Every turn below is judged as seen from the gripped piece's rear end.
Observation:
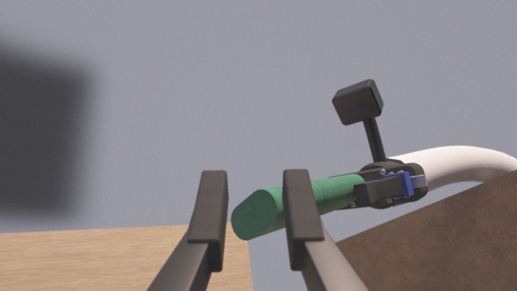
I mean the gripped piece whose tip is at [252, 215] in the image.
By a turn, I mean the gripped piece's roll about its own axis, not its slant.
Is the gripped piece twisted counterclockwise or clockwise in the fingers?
clockwise

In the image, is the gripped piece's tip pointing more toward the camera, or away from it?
toward
